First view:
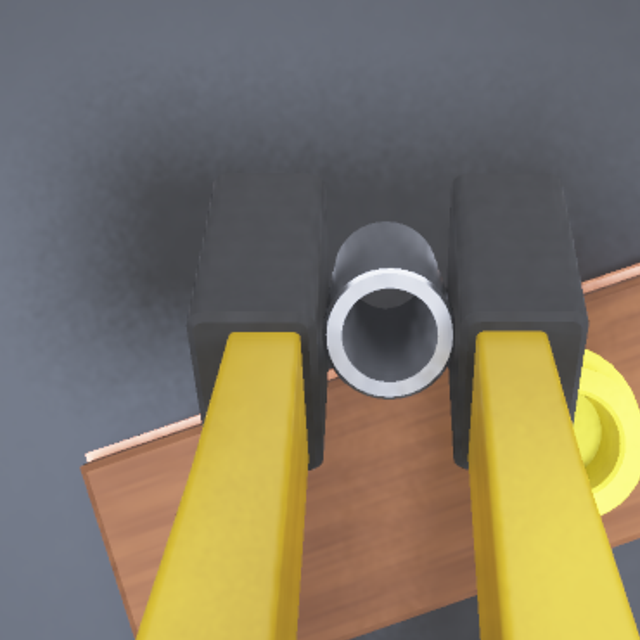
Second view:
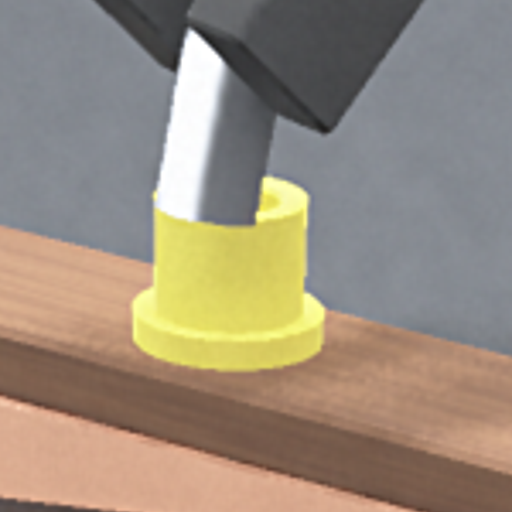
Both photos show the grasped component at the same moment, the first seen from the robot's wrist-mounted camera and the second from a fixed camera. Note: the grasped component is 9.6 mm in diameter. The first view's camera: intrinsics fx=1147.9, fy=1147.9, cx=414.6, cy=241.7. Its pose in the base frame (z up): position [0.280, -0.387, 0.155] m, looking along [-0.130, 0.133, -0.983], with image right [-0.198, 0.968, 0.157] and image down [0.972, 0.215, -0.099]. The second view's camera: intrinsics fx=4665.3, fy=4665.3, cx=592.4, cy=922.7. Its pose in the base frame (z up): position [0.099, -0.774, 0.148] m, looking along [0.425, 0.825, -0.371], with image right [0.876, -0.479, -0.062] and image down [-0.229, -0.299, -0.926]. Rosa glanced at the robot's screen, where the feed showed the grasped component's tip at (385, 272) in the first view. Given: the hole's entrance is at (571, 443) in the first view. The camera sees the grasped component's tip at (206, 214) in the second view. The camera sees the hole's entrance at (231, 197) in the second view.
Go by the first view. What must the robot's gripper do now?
Swing the grasped component's back end 12° up in the image, pivoting on its leading end. Move the grasped component 18.3 mm right and 16.7 mm down in the image. Then slide it straight in.
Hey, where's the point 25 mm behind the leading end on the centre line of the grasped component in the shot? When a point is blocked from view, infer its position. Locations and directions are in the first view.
(389, 332)
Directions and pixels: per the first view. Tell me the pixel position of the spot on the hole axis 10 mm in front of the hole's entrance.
(589, 457)
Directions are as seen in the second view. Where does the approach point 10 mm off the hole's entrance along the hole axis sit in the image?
(234, 99)
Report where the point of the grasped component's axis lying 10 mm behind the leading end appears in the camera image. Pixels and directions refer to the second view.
(225, 109)
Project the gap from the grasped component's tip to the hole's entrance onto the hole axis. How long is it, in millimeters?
5.9 mm
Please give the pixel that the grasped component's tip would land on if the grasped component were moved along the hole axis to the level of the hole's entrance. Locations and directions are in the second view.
(204, 274)
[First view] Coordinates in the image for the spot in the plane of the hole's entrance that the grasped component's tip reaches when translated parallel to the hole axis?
(385, 274)
